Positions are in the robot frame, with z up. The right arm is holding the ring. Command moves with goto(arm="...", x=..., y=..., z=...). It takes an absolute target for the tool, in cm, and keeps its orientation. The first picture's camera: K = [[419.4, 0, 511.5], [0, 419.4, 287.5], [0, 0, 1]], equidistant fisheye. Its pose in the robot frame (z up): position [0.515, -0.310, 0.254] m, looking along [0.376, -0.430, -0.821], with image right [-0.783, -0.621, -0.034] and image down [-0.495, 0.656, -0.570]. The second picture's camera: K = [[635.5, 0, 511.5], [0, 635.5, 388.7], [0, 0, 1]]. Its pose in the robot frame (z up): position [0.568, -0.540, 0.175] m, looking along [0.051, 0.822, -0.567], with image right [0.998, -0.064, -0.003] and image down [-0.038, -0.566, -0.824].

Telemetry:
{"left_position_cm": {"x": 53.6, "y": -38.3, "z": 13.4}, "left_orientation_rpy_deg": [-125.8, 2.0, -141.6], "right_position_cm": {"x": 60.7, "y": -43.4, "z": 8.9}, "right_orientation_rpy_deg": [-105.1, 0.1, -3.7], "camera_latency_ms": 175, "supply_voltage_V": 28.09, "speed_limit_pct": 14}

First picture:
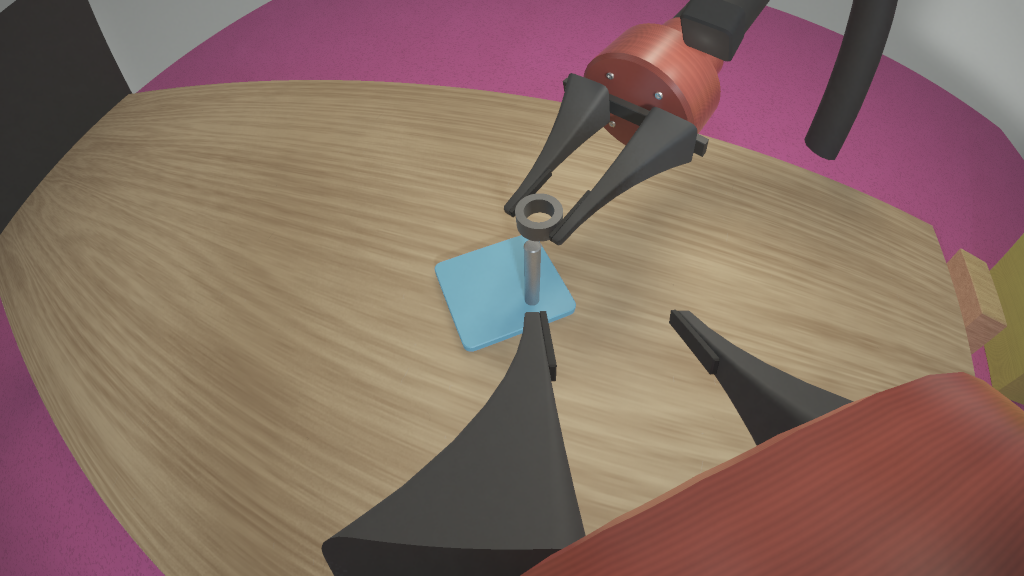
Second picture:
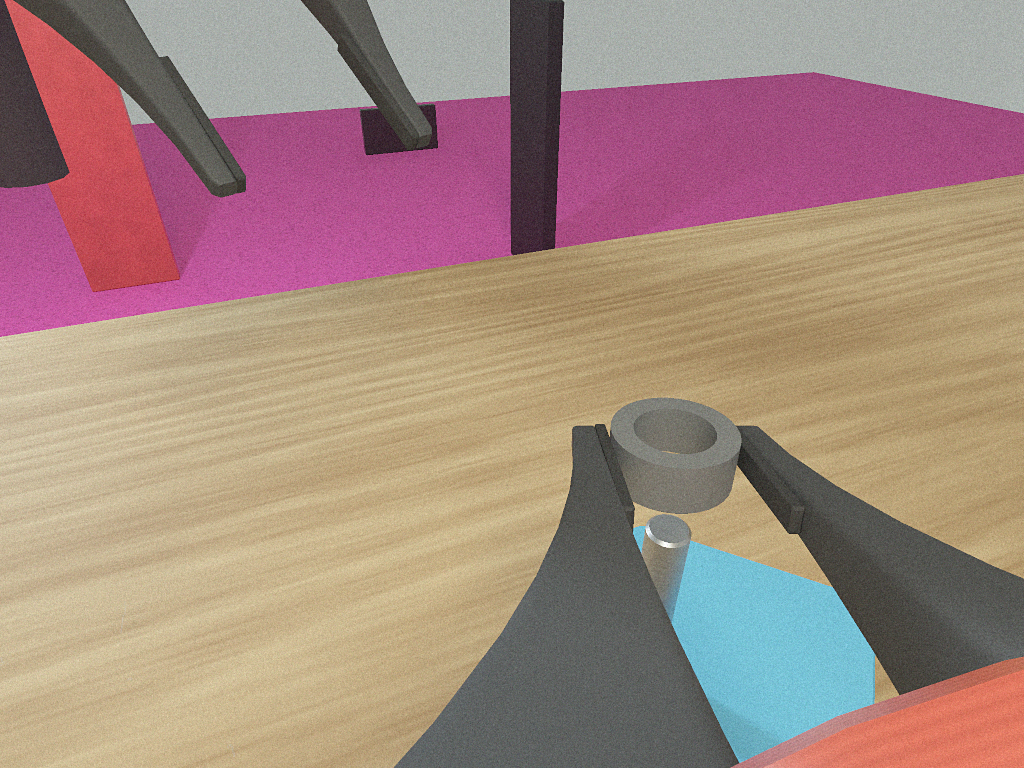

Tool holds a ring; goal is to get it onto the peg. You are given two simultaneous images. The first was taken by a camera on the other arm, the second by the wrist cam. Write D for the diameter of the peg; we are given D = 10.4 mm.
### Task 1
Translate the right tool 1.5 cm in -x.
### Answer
goto(arm="right", x=59.2, y=-43.4, z=8.9)
